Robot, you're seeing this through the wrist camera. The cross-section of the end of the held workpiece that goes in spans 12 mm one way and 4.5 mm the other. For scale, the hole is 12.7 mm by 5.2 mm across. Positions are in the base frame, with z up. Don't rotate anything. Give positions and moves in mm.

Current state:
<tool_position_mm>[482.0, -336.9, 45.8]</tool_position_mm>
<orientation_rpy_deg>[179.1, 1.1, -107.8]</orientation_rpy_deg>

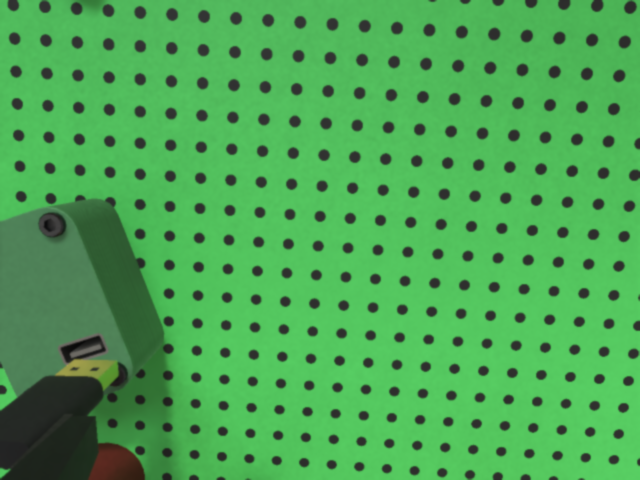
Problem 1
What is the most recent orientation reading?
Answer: [179.1, 1.1, -107.8]
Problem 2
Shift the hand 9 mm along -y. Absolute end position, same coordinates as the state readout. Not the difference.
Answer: [482.0, -345.9, 45.8]
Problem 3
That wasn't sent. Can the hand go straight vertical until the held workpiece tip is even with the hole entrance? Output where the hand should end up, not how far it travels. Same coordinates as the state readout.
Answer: [482.0, -336.9, 35.4]
